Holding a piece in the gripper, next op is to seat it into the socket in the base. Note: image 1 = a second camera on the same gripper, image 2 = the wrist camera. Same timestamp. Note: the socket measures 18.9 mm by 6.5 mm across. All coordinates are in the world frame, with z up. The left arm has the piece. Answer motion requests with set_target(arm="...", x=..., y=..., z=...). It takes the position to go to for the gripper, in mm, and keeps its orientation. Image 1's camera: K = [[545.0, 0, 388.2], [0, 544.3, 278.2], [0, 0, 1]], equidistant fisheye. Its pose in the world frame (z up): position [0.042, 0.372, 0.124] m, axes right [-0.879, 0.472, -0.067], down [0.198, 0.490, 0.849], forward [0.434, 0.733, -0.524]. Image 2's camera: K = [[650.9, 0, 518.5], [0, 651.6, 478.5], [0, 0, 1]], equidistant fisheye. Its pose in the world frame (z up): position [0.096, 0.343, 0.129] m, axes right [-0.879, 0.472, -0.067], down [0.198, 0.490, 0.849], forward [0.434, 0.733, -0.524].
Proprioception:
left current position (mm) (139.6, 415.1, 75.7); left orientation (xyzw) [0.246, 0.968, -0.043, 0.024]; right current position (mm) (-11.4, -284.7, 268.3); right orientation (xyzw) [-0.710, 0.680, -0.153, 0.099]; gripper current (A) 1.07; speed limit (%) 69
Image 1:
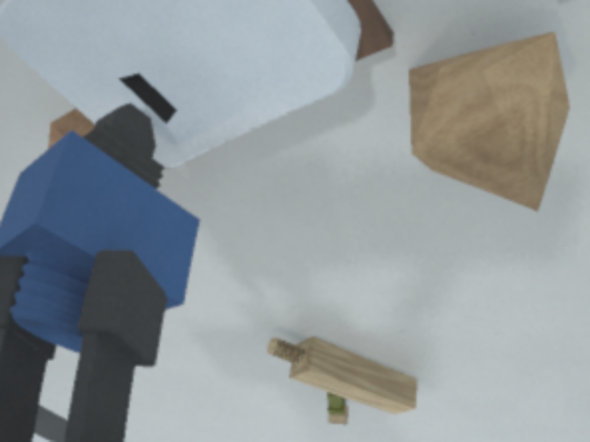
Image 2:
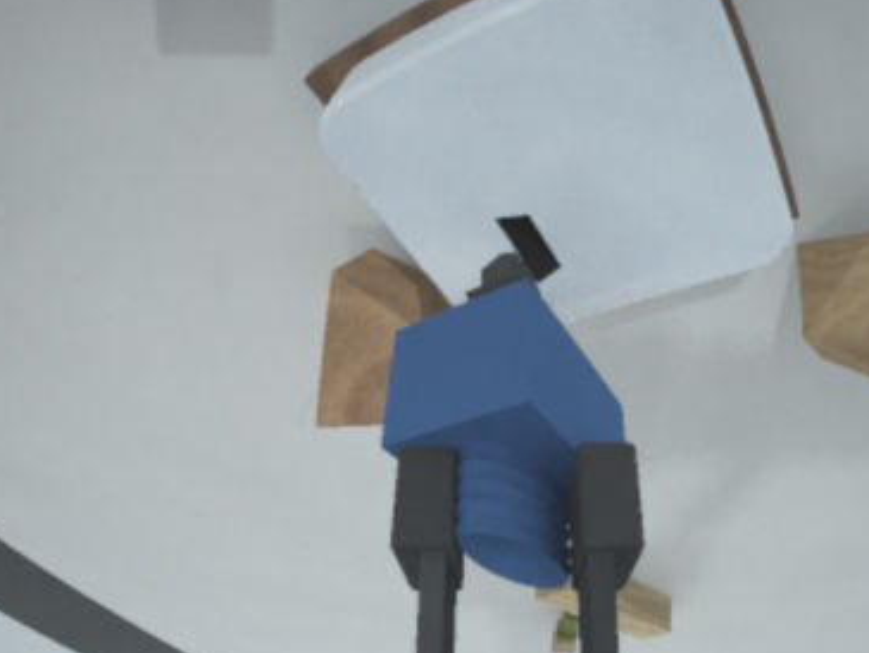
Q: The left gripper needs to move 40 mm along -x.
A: set_target(arm="left", x=99.6, y=415.1, z=75.7)

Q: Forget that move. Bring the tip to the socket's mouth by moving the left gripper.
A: set_target(arm="left", x=136.9, y=415.1, z=71.1)
